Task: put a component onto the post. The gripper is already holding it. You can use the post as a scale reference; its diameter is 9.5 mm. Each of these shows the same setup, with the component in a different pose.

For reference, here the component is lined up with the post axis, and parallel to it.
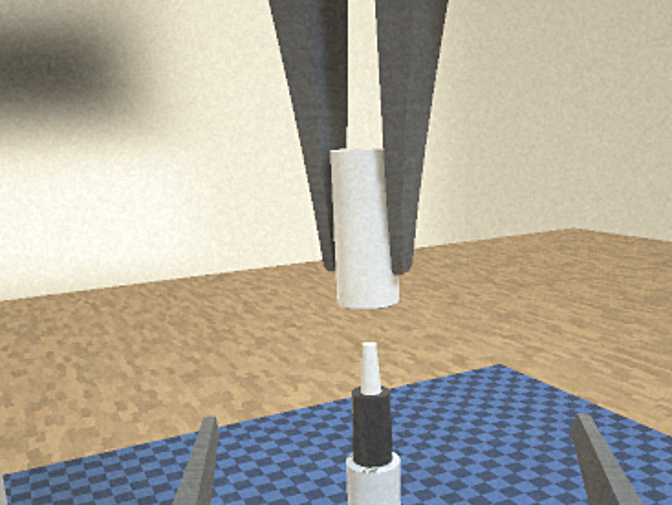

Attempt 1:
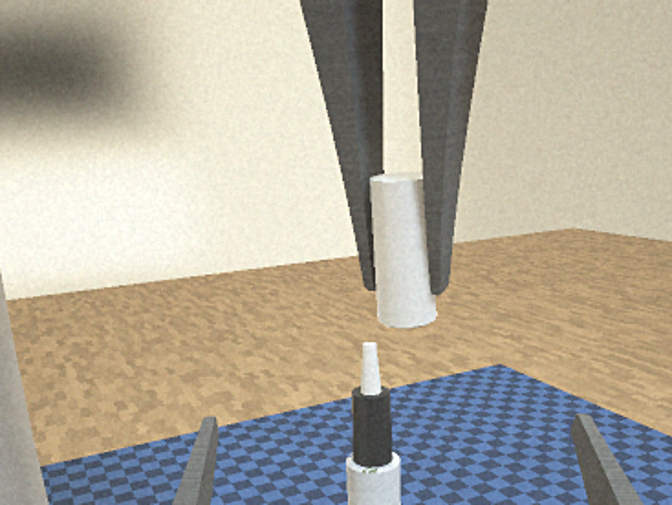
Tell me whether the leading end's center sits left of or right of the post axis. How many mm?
8.4 mm right

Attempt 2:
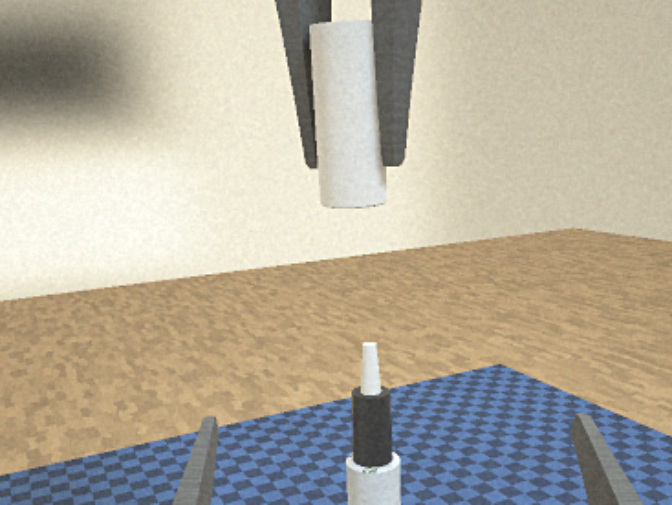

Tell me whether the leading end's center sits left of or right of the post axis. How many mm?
2.3 mm left

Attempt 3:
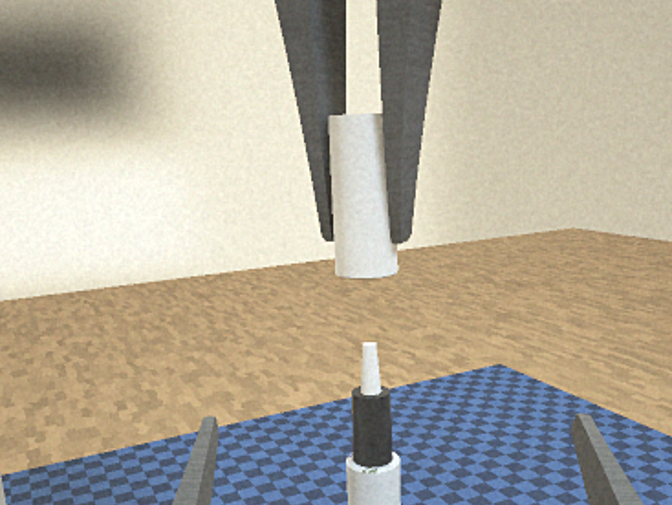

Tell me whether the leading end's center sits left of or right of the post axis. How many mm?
0.1 mm left

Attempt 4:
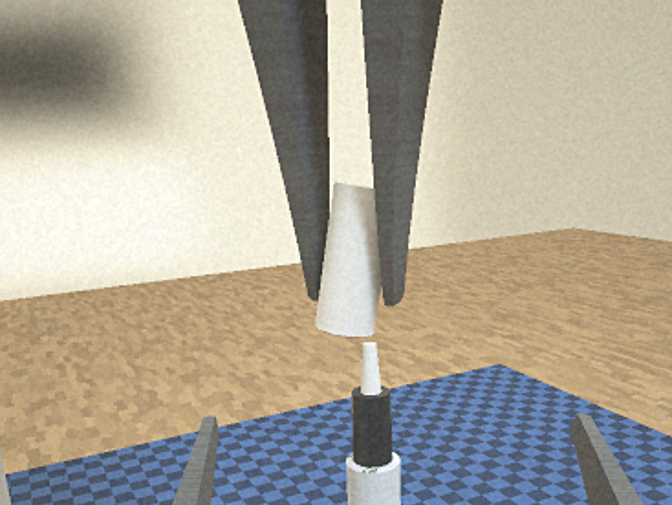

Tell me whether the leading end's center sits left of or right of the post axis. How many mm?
5.3 mm left

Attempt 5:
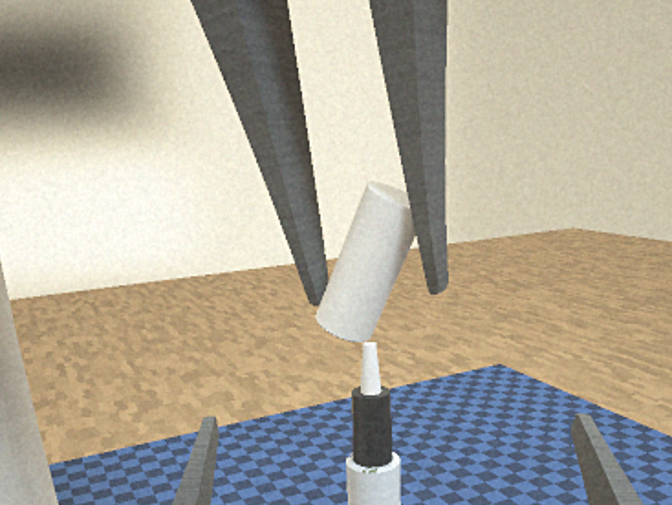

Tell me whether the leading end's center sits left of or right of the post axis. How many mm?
5.6 mm left

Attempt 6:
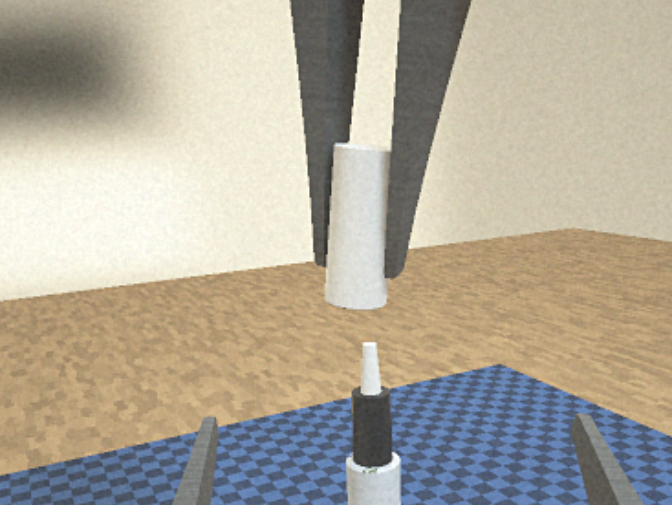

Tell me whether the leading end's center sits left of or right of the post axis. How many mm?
2.7 mm left

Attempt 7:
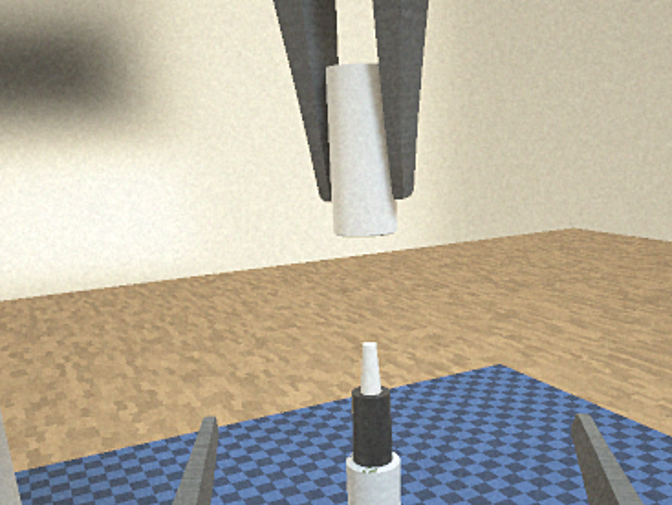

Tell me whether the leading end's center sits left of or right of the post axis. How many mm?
0.2 mm left
